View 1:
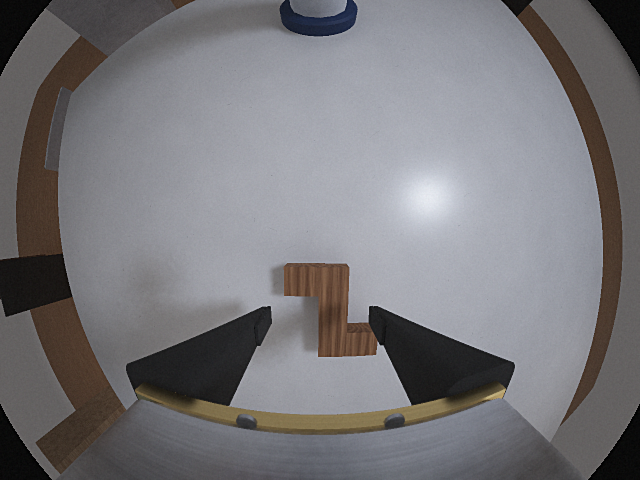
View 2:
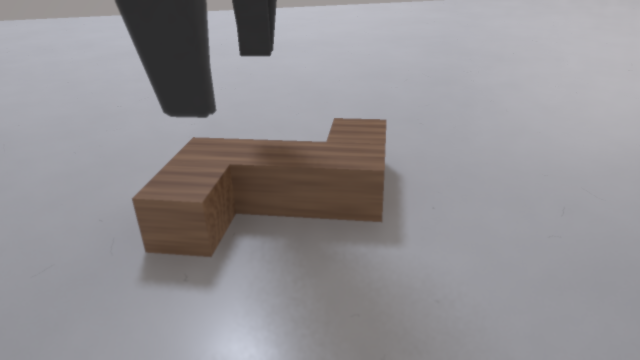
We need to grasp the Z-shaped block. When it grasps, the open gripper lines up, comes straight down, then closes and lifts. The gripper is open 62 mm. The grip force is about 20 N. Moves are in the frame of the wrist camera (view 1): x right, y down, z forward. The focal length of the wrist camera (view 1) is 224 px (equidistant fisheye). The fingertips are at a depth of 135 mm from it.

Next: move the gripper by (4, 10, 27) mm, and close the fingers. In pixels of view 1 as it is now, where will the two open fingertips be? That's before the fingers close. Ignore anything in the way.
(284, 315) and (365, 314)

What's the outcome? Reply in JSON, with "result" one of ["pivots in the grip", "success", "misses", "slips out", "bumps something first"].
{"result": "misses"}
